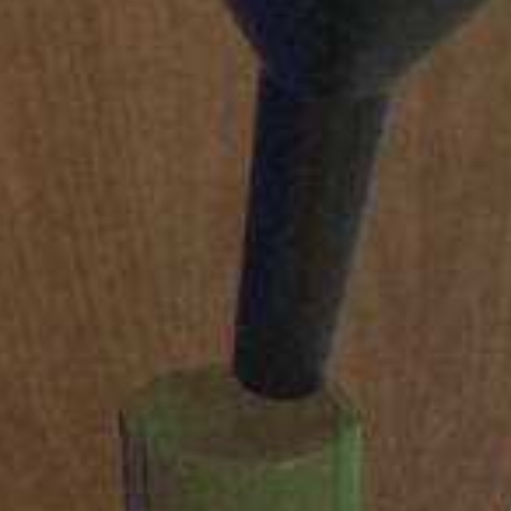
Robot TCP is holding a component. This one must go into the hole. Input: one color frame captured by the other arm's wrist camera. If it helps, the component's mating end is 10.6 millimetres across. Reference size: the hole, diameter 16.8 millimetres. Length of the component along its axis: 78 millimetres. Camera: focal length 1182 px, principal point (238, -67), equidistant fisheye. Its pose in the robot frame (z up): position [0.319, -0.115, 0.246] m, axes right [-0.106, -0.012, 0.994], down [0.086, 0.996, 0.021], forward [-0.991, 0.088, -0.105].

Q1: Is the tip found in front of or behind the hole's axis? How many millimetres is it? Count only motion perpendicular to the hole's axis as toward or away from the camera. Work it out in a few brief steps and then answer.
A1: Tip at (278, 368), hole at (239, 410)
Gap along the axis ≈ 1.9 mm
Pushed straight in, it lands at (278, 388)
Its miss has a component of 21.1 px away from the viewer
Scale that way ≈ 5.09 px/mm
Offset = 21.1 / 5.09 = 4.1 mm
=> Behind, 4.1 mm
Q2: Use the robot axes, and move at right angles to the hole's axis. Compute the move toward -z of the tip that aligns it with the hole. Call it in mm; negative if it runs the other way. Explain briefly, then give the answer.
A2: Move to the right ≈ -3.4 mm, along [-0.10, -0.03, 0.99]
Move away from the viewer ≈ -4.2 mm, along [-1.00, 0.01, -0.10]
z: -3.4 × 0.99 + -4.2 × -0.1 = -2.9 mm
=> 2.9
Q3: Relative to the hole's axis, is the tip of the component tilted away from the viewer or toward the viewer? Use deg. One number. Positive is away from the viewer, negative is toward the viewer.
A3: 16
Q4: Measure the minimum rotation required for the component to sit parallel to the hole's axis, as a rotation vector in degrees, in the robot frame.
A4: [9, 0, -15]
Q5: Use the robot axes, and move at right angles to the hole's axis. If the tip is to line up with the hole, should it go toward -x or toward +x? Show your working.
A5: Move to the right ≈ -3.4 mm, along [-0.10, -0.03, 0.99]
Move away from the viewer ≈ -4.2 mm, along [-1.00, 0.01, -0.10]
x: -3.4 × -0.1 + -4.2 × -1.0 = 4.5 mm
=> +x
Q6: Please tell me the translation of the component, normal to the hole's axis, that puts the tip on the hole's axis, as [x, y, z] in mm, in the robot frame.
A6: [4.5, 0.1, -3.0]
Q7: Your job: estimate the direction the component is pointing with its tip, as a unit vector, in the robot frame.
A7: [-0.24, 0.96, -0.12]
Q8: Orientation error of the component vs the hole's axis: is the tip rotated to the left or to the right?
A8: Left
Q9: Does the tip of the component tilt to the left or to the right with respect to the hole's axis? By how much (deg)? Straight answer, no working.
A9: Left, 8 degrees
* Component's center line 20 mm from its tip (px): (310, 178)
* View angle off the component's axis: 50 degrees
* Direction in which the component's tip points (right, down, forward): [-0.11, 0.94, 0.34]
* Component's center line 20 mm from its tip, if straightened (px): (275, 151)
